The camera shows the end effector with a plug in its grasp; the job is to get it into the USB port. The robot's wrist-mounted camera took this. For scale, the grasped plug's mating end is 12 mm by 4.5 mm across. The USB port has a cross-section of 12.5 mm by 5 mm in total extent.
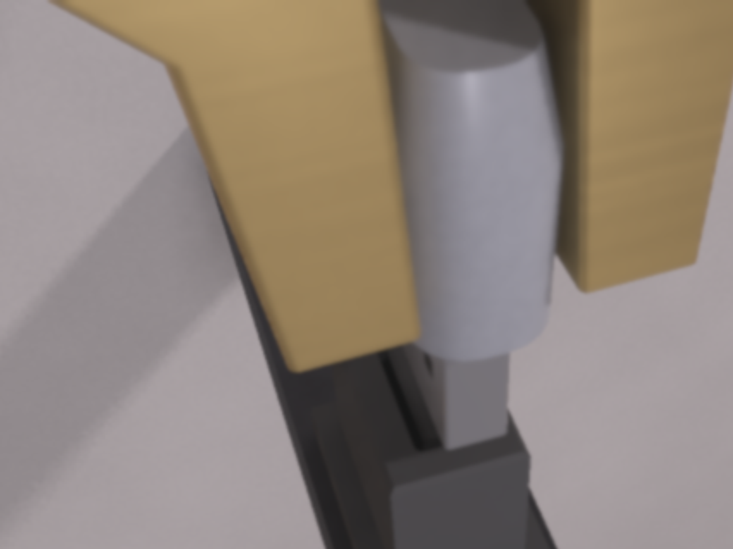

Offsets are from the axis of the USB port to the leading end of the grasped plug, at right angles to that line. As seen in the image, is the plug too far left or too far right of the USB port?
Too far right
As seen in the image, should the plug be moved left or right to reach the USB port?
Left
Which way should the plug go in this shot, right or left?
It should go left.
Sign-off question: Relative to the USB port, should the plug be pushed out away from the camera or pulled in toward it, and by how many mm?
Out away from the camera, 2.8 mm
